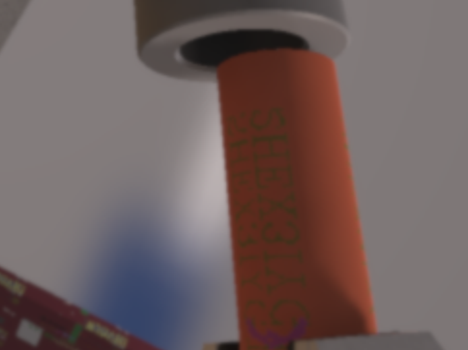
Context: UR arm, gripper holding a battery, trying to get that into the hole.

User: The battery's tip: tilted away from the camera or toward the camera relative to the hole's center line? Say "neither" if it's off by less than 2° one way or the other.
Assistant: neither
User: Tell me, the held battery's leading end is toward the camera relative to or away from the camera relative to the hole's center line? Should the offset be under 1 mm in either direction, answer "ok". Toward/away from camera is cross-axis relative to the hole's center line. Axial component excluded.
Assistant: away
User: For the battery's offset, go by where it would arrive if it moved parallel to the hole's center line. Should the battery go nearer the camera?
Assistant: Yes
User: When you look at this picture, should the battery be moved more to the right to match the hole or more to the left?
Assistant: left
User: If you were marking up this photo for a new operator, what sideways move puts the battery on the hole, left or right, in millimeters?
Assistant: Left, 3.8 mm
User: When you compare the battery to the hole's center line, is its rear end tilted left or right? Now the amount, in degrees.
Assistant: 1° left
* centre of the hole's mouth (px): (240, 52)
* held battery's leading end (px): (274, 66)
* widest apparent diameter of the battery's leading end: 118 px
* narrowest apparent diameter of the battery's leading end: 37 px
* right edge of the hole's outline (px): (304, 46)
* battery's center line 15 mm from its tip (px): (288, 186)
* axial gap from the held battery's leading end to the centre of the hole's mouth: 1.4 mm
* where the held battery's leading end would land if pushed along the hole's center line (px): (272, 56)
